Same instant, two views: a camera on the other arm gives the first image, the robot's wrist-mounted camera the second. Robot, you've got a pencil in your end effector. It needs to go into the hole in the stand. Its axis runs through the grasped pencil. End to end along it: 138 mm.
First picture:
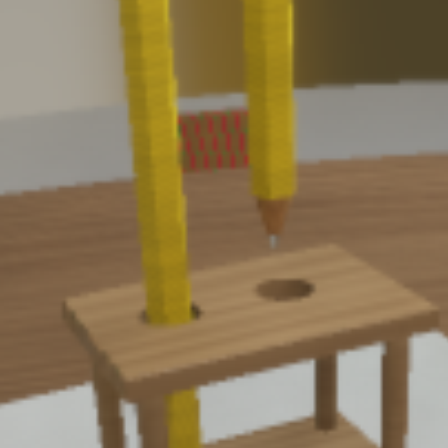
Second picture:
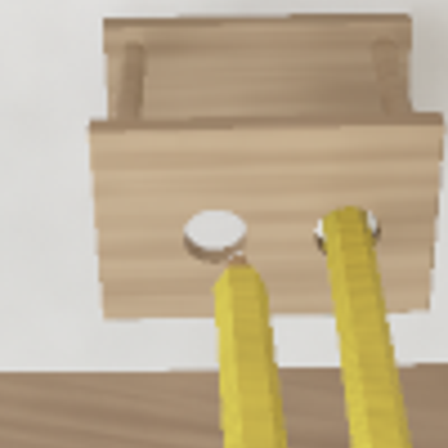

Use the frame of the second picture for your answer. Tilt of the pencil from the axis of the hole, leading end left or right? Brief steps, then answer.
Leading end at x=236, y=252
30 mm back along its center line: x=247, y=356
If it were straight, that would be at x=241, y=372
The difference has a component of 5.6 px right
At about 6.95 px/mm, that's 5.6 / 6.95 = 0.8 mm
Its rear end leans asin(0.8 / 30) = 2° that way, so its leading end points left
=> Left
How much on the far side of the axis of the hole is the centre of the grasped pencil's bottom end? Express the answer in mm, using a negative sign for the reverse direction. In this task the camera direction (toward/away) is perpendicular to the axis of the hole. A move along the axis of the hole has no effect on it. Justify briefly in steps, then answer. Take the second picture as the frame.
The second picture: leading end at x=236, y=252, hole at x=215, y=237
The first picture: leading end at x=274, y=246, hole at x=284, y=289
Let g be the gap along the axis, d the offset away from the second picture's camera, and s the offset to the right in the second picture
s ≈ 3.5 mm
In the second picture it looks 2.6 mm out along the axis: 0.57 g + 0.82 d - 0.01 s = 2.6
In the first picture it looks 7.6 mm out along the axis: 0.93 g + 0.34 d - 0.16 s = 7.6
Solving: g = 10.2 mm, d = -3.9 mm
=> -3.9
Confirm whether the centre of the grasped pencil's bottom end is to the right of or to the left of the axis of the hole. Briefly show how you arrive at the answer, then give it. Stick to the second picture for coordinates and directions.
Leading end at x=236, y=252, hole at x=215, y=237
Gap along the axis ≈ 10.2 mm
Pushed straight in, it lands at x=235, y=217
Its miss has a component of 20.5 px right
Scale that way ≈ 5.89 px/mm
Offset = 20.5 / 5.89 = 3.5 mm
=> Right
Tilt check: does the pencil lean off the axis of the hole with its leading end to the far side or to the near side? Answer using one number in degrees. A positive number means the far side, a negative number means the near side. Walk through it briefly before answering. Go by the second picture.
If it were straight, the pencil would be seen about 35° from end-on
It's seen about 30° from end-on
Its rear end leans 35 - 30 = 5° to the near side, so its leading end points to the far side
=> 5
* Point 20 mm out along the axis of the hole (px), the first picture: x=280, y=185
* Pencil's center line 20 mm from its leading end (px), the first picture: x=271, y=140
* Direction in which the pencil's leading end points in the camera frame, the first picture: [0.05, 0.80, 0.59]
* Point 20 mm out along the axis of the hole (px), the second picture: x=216, y=308
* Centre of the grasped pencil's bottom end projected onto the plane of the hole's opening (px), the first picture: x=276, y=299
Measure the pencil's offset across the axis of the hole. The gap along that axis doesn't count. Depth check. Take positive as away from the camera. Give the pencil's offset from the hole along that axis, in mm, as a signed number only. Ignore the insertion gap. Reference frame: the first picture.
-4.9
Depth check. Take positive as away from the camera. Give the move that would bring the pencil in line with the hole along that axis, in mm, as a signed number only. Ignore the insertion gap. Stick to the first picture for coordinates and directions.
+4.9
